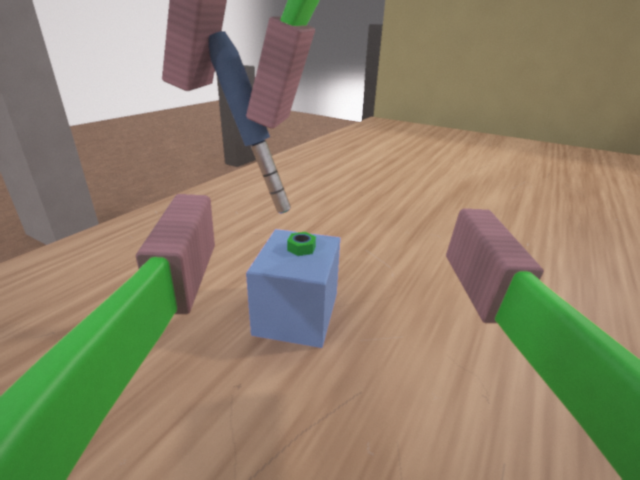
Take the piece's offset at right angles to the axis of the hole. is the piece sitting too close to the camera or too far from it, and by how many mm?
too close to the camera, 6.6 mm
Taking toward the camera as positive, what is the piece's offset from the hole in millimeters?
6.6 mm
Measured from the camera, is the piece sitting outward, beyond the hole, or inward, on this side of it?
Inward
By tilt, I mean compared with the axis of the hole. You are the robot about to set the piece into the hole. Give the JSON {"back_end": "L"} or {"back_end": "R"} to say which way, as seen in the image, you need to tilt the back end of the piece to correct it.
{"back_end": "R"}
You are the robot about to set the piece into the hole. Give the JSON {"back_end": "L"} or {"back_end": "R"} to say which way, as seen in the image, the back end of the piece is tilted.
{"back_end": "L"}
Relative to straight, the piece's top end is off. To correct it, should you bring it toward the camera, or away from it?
toward
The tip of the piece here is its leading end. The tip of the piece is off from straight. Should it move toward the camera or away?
away
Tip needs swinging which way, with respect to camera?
Away from the camera.
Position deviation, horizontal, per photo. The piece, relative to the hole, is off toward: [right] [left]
Left
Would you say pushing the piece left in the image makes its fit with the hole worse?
Yes
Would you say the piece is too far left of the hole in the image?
Yes
